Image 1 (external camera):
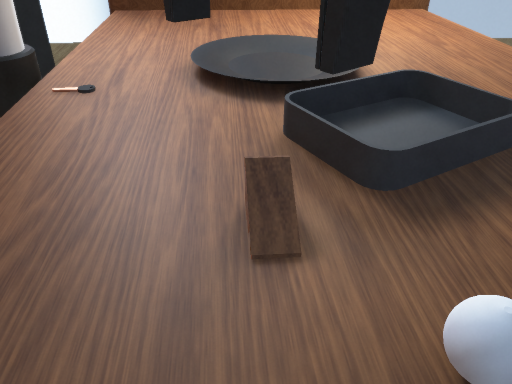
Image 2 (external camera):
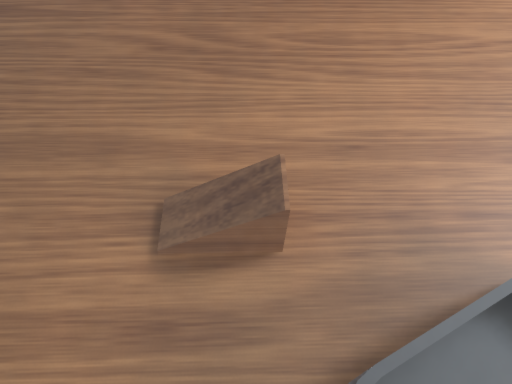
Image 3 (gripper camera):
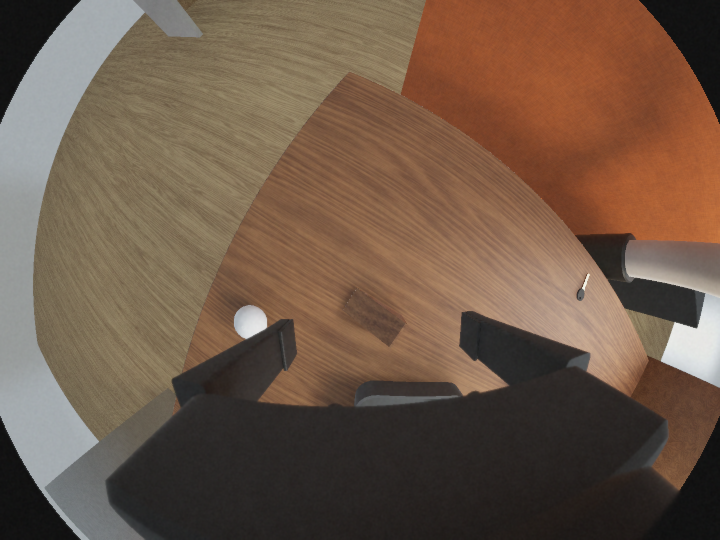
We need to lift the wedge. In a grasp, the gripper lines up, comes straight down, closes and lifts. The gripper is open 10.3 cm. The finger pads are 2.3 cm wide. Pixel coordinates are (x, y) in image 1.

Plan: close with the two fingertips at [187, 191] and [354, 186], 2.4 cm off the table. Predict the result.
It's held firmly, and lifts cleanly.
